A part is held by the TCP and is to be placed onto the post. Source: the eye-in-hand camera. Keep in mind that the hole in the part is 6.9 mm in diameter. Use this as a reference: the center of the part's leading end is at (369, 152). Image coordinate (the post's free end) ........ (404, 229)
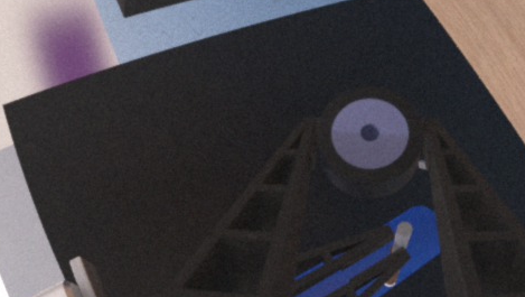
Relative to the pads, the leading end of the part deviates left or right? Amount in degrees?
0 degrees
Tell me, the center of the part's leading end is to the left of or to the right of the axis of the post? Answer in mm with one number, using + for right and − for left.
-16.5
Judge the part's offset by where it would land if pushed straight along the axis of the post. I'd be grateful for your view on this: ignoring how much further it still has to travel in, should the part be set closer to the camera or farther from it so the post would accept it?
closer
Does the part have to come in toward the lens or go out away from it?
in
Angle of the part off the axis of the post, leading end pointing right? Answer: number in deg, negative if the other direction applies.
0
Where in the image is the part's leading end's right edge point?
(418, 157)
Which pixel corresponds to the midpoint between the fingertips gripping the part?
(370, 125)
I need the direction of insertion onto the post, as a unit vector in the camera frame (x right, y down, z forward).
[0.01, 0.46, 0.89]
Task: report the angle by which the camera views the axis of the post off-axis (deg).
14
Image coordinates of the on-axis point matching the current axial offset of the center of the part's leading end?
(405, 225)
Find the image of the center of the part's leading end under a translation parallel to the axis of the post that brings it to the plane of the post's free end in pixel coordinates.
(369, 157)
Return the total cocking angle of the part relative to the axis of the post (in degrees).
0
